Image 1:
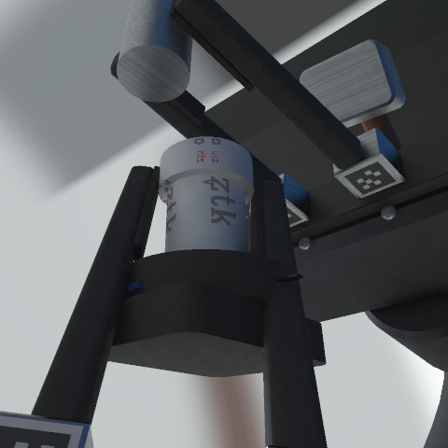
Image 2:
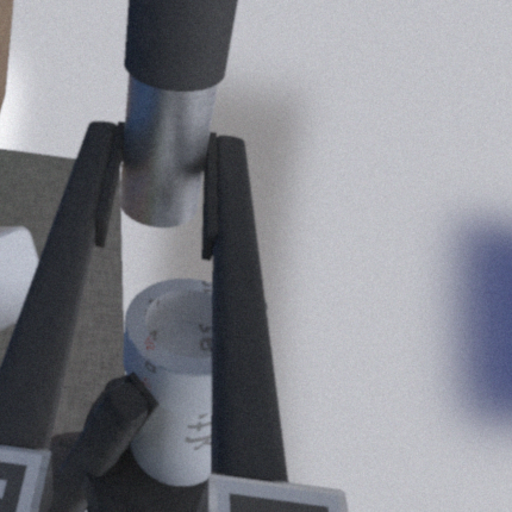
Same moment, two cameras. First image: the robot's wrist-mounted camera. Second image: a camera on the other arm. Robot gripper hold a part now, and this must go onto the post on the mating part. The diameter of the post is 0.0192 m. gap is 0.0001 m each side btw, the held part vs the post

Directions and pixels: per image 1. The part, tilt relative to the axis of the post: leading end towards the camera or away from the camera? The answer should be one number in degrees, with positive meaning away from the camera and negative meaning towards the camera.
-4.8
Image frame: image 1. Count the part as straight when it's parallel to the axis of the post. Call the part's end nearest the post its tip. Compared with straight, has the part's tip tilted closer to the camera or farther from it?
Closer to the camera.
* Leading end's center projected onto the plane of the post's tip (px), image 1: (206, 146)
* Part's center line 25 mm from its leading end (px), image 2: (182, 404)
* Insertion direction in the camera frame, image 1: [0.05, -0.82, 0.57]
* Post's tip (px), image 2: (158, 202)
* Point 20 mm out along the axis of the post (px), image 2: (150, 262)
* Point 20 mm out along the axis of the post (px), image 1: (144, 132)
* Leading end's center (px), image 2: (192, 321)
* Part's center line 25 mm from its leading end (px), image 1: (206, 239)
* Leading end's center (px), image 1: (206, 163)
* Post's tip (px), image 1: (153, 75)
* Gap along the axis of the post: 7 mm
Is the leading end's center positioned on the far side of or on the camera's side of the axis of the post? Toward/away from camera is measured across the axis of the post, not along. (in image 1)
Far side
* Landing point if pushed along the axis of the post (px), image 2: (196, 298)
